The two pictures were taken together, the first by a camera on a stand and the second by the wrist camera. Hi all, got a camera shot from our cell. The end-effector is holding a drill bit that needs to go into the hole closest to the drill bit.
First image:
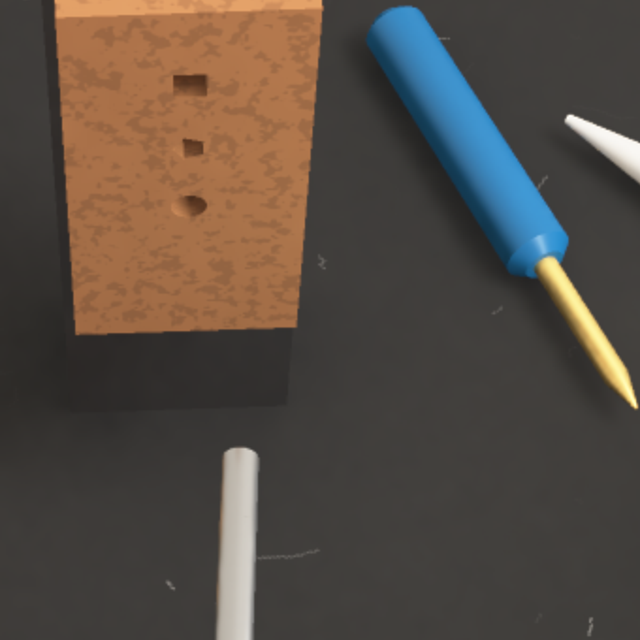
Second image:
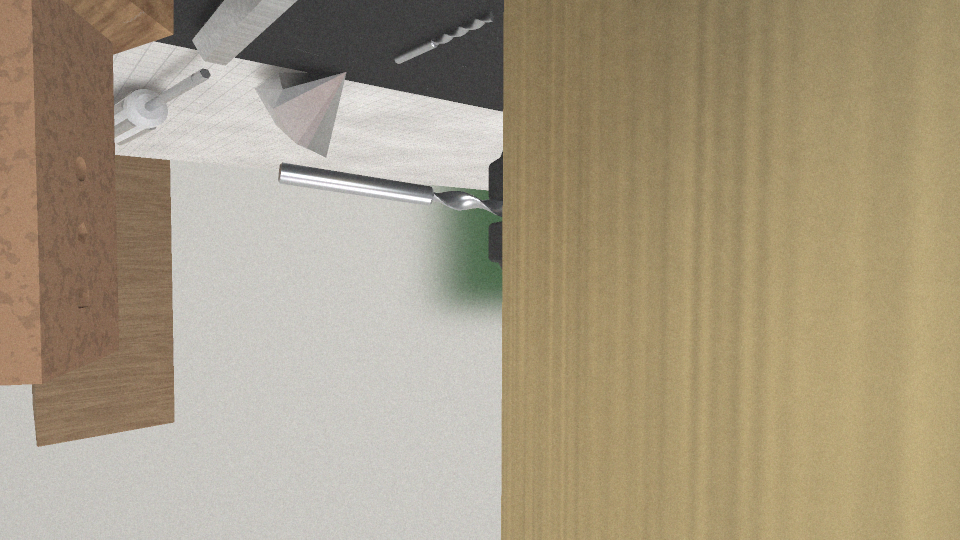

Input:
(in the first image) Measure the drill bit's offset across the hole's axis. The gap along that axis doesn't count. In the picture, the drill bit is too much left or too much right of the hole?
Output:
Too much right
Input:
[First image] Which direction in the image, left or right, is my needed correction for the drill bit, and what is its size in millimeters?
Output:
Left, 3.7 mm
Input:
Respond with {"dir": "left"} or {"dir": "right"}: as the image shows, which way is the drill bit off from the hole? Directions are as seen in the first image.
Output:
{"dir": "right"}
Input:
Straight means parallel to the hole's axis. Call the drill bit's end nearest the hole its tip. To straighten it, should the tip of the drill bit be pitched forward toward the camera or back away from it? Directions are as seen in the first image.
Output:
The tip should be pitched forward toward the camera.
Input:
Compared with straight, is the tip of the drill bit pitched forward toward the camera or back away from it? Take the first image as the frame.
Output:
The tip is pitched back away from the camera.
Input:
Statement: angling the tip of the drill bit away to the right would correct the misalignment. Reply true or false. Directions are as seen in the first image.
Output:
false
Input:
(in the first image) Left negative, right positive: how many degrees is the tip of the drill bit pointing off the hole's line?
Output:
5°
